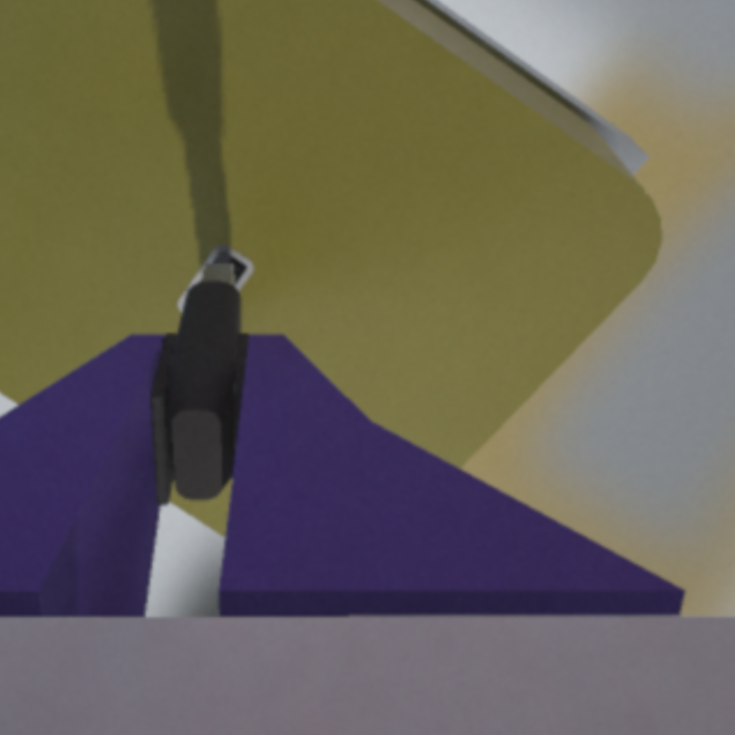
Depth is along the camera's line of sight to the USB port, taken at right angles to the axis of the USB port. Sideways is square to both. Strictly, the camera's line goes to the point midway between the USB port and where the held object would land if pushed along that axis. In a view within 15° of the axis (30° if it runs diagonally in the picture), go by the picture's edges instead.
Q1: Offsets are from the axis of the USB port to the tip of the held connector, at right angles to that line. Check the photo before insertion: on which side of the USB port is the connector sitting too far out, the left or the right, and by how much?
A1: The right, 1.6 mm

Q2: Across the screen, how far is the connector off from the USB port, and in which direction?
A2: 1.6 mm to the right

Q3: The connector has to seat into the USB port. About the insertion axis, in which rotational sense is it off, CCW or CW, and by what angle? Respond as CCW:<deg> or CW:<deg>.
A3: CCW:33

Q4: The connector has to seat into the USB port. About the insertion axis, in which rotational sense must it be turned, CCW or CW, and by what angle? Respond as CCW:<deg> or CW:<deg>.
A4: CW:33

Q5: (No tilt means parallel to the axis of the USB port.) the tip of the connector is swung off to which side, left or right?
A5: left

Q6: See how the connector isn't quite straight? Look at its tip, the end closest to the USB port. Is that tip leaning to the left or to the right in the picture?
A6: Left

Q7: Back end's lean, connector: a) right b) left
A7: a
